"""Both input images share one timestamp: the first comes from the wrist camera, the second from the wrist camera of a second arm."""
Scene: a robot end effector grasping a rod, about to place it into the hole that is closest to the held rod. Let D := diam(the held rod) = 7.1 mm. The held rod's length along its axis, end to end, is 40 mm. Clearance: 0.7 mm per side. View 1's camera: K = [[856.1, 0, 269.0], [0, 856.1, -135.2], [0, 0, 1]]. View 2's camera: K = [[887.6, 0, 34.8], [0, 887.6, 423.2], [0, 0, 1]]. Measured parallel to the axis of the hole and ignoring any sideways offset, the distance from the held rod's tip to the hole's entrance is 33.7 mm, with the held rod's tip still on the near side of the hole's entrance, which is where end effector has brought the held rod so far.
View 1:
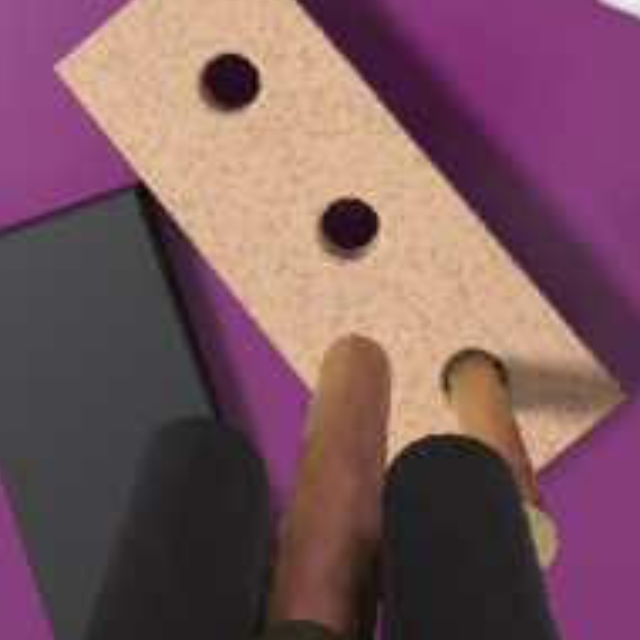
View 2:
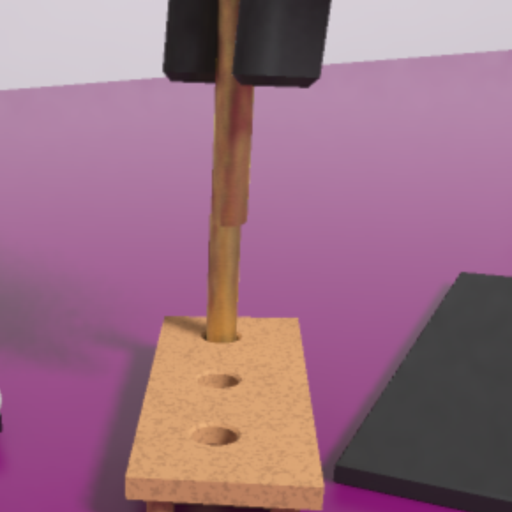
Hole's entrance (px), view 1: (350, 230)
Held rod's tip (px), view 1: (356, 372)
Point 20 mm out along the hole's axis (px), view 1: (353, 295)
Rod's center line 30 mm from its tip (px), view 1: (325, 567)
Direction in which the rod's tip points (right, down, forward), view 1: [0.17, 0.15, 0.97]
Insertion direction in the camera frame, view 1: [0.08, 0.05, 1.00]
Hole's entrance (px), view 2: (218, 378)
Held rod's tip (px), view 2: (228, 220)
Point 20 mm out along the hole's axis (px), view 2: (221, 288)
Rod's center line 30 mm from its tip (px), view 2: (235, 60)
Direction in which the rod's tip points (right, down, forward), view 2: [0.08, 0.83, 0.55]
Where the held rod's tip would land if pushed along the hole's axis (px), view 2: (223, 377)
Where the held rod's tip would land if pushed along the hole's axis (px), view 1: (350, 241)
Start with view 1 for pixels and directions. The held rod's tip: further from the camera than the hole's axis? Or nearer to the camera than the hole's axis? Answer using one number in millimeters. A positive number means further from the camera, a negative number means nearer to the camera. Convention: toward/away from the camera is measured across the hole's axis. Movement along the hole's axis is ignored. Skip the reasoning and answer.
1.5
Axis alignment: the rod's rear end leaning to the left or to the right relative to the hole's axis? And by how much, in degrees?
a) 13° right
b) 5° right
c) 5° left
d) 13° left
c
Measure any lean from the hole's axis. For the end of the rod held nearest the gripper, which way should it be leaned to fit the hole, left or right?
right
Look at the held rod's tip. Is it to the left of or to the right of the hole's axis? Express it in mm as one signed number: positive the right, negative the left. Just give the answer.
-0.1
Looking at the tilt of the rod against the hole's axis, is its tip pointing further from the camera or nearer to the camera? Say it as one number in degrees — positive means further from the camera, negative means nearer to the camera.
6
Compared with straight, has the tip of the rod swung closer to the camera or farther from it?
farther
